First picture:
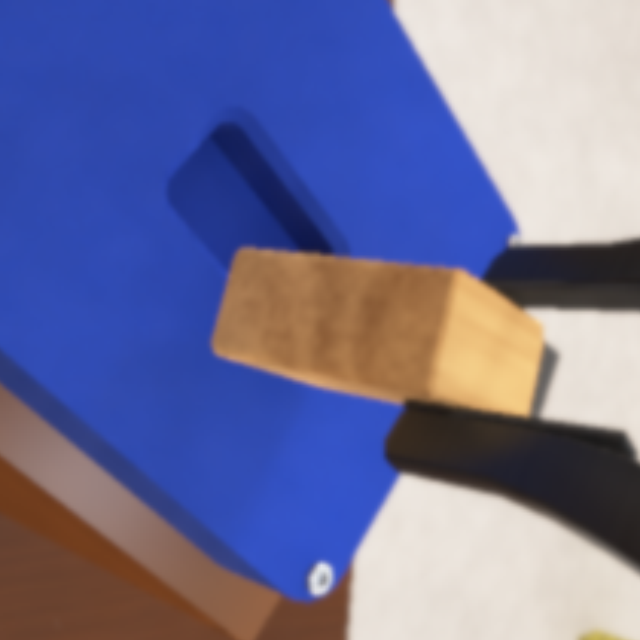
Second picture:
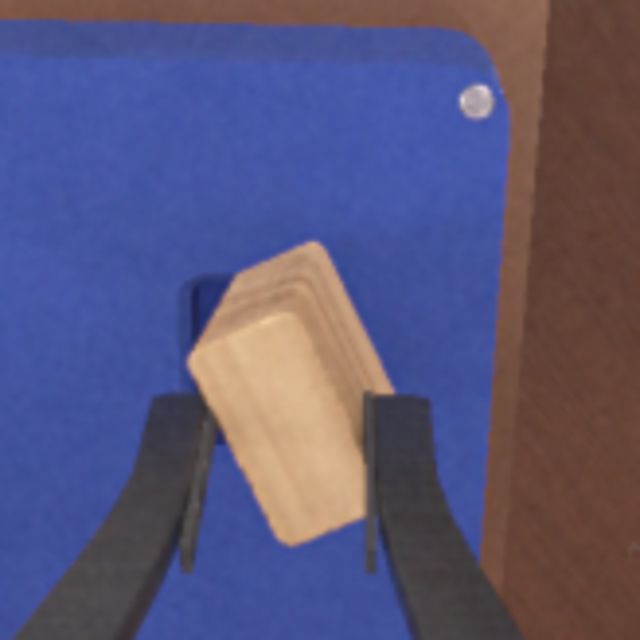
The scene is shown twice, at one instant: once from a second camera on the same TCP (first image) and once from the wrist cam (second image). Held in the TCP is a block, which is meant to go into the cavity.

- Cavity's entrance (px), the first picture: [265, 227]
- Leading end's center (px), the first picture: [284, 322]
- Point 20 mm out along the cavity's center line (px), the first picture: [350, 221]
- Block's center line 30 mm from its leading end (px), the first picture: [455, 349]
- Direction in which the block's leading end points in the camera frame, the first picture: [-0.82, -0.11, 0.56]
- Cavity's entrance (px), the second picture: [247, 371]
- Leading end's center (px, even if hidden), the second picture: [315, 340]
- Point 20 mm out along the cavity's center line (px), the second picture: [236, 443]
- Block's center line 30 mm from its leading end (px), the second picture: [293, 414]
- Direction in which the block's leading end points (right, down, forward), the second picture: [0.03, -0.18, 0.98]
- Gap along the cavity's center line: 6.1 mm
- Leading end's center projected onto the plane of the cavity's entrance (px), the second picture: [316, 320]
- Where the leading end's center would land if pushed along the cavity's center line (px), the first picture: [261, 321]

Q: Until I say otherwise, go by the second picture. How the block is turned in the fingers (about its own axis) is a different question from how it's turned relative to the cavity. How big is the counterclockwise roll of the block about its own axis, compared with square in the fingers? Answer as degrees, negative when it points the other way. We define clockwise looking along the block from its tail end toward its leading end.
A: 26

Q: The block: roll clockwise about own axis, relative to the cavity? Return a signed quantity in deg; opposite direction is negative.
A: -27

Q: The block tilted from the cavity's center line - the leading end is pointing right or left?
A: Right

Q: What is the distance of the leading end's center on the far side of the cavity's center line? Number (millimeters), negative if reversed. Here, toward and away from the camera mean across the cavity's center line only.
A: -10.8

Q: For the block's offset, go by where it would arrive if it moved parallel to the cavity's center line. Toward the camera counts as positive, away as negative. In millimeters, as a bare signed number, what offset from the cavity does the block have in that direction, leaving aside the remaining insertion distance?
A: 10.8

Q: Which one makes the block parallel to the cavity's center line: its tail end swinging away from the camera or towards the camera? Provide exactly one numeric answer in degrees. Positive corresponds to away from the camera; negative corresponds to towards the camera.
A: 11

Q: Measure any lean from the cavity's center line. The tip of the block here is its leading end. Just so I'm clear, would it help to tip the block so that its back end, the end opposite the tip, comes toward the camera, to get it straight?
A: No

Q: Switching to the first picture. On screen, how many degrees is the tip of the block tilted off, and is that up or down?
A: 5°, up
